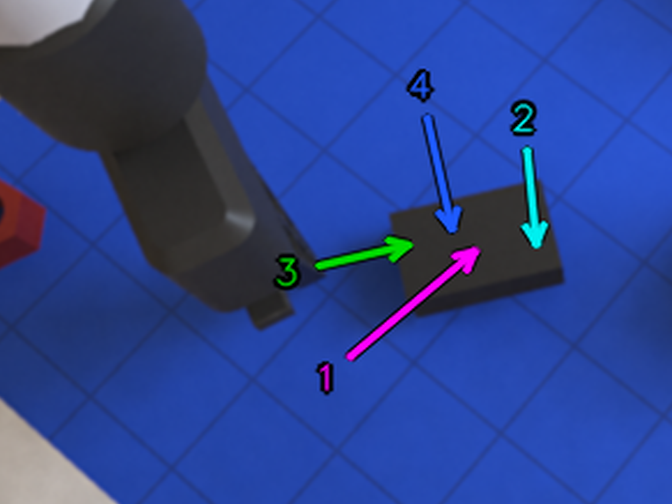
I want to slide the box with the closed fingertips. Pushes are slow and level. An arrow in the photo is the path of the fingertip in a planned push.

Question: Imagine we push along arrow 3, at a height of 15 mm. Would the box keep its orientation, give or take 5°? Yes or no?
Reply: Yes
